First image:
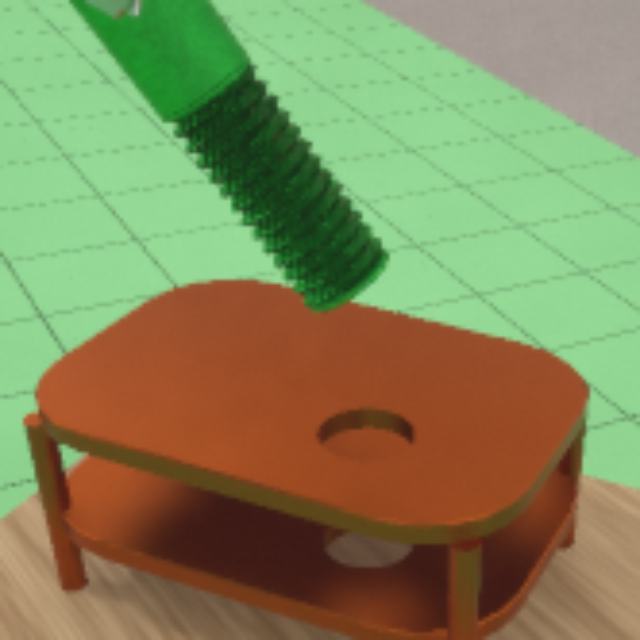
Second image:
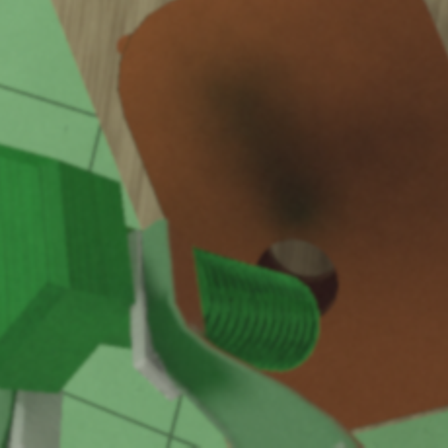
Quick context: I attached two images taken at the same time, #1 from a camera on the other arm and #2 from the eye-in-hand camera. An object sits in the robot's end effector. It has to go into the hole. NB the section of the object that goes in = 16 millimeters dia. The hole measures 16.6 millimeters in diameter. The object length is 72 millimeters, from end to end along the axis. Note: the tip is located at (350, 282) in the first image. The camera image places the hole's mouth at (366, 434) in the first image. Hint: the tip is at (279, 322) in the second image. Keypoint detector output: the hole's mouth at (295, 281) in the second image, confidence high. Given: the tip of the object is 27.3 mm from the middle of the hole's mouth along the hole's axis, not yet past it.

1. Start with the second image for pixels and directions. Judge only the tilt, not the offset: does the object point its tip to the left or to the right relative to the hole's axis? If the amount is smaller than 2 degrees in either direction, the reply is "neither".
Right

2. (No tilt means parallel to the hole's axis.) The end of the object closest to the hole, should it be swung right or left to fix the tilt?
It should be swung left.

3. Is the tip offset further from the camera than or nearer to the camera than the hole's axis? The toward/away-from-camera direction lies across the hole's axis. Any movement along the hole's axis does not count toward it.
Nearer

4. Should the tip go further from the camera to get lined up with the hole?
Yes

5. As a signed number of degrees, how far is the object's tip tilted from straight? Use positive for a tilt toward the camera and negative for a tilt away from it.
-20°

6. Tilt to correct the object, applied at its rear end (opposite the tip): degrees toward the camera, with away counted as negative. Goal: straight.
-20°

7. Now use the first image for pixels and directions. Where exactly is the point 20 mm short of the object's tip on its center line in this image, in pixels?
(271, 176)

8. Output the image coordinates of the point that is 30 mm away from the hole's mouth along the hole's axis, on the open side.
(362, 271)

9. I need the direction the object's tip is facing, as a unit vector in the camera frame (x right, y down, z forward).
[0.50, 0.68, 0.53]

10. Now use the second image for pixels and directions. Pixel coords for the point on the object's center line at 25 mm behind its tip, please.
(198, 303)

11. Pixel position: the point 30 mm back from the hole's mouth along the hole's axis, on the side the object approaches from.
(279, 344)

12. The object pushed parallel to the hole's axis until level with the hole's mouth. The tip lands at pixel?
(293, 268)

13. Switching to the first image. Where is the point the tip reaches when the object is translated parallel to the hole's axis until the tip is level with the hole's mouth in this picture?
(354, 428)
